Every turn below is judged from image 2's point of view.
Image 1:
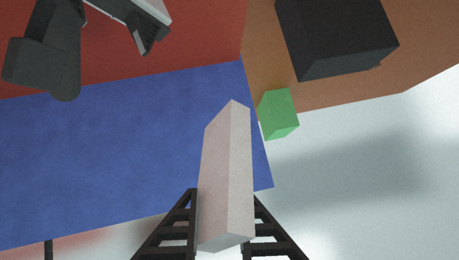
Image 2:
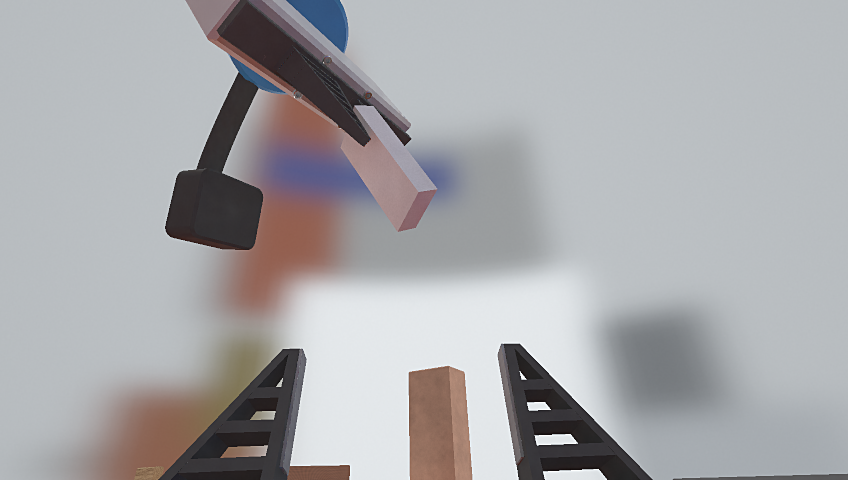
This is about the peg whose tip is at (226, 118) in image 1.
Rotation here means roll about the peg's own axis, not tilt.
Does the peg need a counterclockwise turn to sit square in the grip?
no
